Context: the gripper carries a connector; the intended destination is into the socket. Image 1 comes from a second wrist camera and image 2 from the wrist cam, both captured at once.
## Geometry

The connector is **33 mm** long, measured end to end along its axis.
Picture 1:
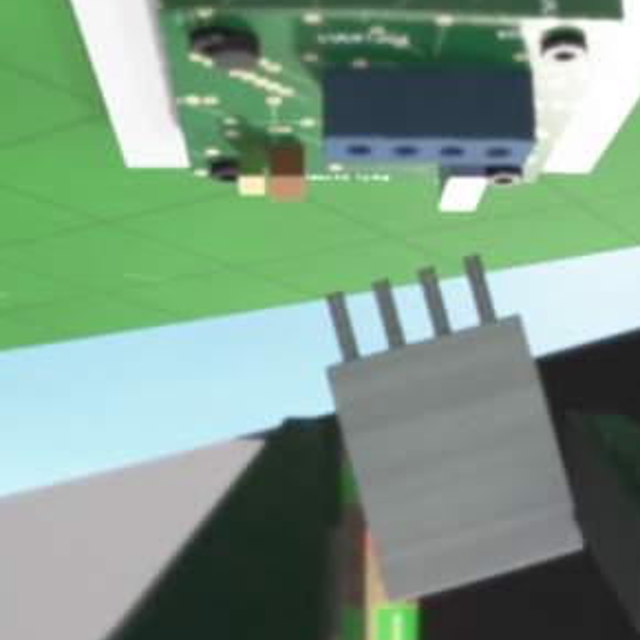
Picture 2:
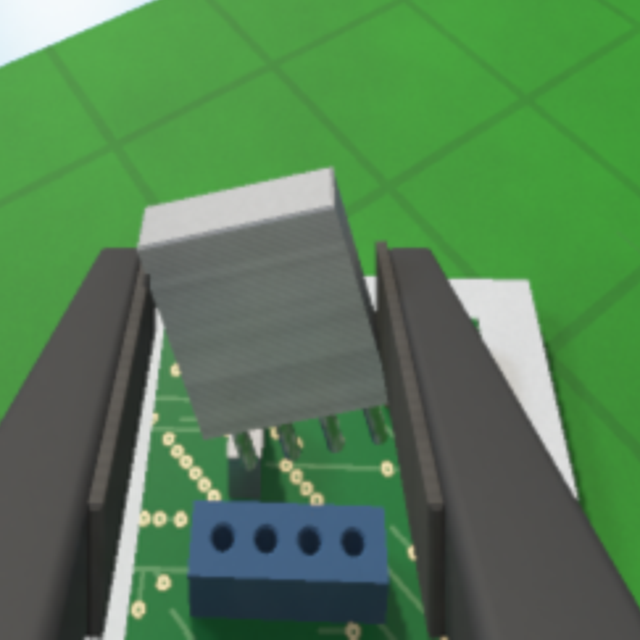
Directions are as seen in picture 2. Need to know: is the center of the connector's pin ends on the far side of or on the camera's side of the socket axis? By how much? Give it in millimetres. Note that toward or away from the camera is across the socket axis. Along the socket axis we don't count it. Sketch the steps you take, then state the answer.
Picture 2: leading end at [314, 448], socket at [288, 540]
Picture 1: leading end at [402, 274], socket at [428, 151]
Let g be the gap along the axis, d the offset away from picture 2's camera, and s the offset to the right in picture 2
s ≈ 2.8 mm
In picture 2 it looks 8.0 mm out along the axis: 0.45 g + 0.89 d - 0.02 s = 8.0
In picture 1 it looks 13.0 mm out along the axis: 0.94 g + 0.35 d - 0.05 s = 13.0
Solving: g = 13.1 mm, d = 2.4 mm
So: 2.4 mm to the far side
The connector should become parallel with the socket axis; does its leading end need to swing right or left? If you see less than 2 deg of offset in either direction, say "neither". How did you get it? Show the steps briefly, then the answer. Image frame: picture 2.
Leading end at [314, 448]
30 mm back along its center line: [244, 231]
If it were straight, that would be at [319, 264]
The difference has a component of 77.6 px left
At about 9.56 px/mm, that's 77.6 / 9.56 = 8.1 mm
Its tail end leans asin(8.1 / 30) = 16° that way, so its leading end points right
So: left
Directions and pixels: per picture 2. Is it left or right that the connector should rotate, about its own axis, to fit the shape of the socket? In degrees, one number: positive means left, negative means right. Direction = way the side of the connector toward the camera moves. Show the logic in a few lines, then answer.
Across its leading end, its midline runs from [242, 462] to [387, 434]
Matched to the socket, that would run from [242, 460] to [387, 436]
So it's rolled about 2° right
So: 2
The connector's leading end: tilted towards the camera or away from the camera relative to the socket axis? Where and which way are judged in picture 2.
towards
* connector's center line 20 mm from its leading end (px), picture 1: [452, 455]
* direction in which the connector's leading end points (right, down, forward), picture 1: [-0.26, -0.96, 0.11]
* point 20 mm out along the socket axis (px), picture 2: [289, 431]
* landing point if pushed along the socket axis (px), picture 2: [312, 518]
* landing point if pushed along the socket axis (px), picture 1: [400, 158]
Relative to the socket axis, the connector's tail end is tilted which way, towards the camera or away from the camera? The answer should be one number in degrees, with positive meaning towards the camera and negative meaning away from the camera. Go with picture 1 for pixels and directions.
-11
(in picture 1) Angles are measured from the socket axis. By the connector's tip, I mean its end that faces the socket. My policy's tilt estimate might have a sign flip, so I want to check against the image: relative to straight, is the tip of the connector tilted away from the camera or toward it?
The tip is tilted toward the camera.
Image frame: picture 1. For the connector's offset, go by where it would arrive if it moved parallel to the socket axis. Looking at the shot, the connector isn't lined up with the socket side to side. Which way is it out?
Left
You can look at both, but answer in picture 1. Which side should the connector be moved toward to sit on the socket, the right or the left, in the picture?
right
